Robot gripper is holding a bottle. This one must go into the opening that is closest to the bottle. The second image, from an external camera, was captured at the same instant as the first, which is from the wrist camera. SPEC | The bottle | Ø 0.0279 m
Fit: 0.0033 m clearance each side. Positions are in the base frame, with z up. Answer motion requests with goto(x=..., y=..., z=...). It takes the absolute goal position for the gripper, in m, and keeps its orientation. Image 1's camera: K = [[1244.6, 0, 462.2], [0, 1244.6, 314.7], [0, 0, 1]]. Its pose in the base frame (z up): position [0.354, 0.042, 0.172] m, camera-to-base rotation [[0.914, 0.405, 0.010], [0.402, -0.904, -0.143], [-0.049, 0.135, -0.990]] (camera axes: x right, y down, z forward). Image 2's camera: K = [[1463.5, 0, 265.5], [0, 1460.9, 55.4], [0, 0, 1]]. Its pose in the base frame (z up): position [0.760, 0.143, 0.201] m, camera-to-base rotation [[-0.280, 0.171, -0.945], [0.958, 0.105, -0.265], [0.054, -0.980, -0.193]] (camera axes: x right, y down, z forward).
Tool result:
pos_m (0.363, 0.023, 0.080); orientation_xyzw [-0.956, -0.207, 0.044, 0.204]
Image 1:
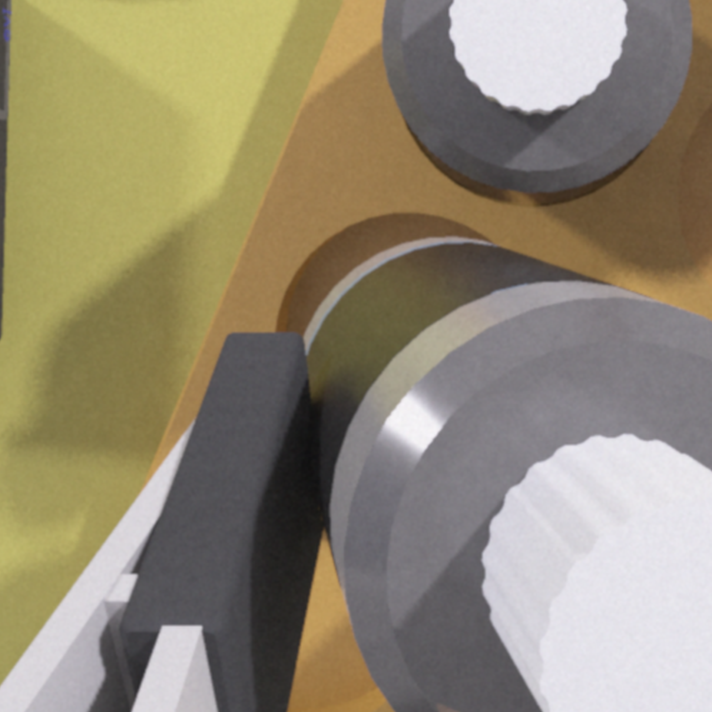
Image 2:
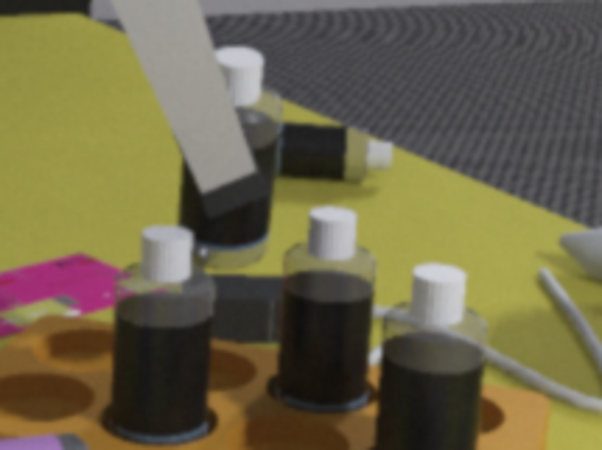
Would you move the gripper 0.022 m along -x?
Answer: goto(x=0.341, y=0.023, z=0.080)
